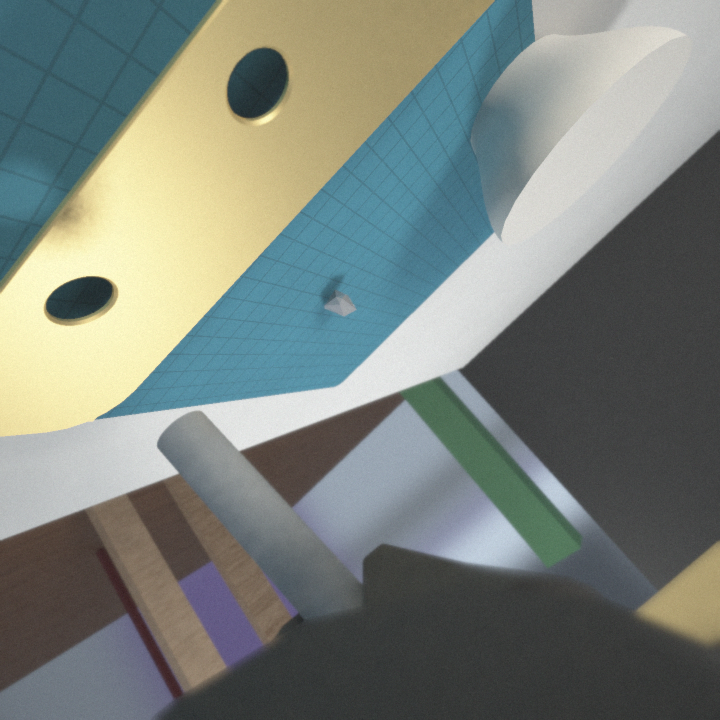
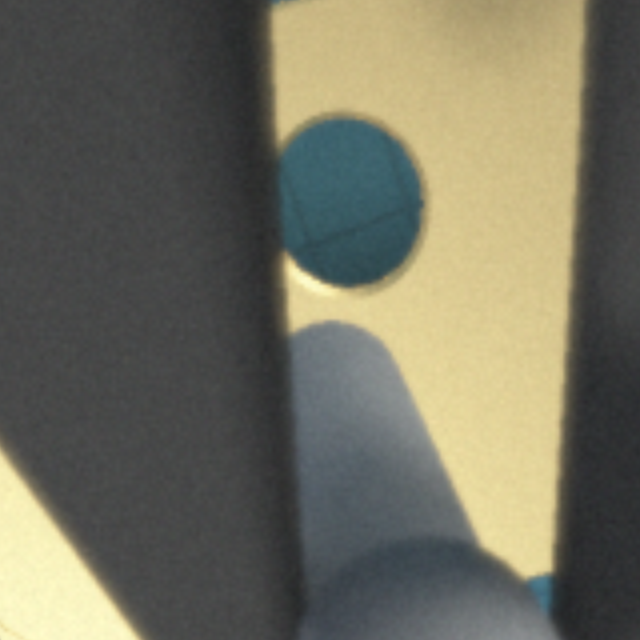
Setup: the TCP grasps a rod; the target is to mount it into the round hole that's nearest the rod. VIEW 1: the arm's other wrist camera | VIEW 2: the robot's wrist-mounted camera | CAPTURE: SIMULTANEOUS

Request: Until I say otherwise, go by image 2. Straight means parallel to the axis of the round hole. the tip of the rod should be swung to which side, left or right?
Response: right
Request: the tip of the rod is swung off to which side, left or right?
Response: left
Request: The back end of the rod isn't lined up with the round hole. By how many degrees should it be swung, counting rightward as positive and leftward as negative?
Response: -8°
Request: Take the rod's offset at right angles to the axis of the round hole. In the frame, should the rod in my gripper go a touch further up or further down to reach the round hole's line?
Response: up
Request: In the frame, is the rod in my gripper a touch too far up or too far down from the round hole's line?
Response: down
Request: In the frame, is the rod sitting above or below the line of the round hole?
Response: Below
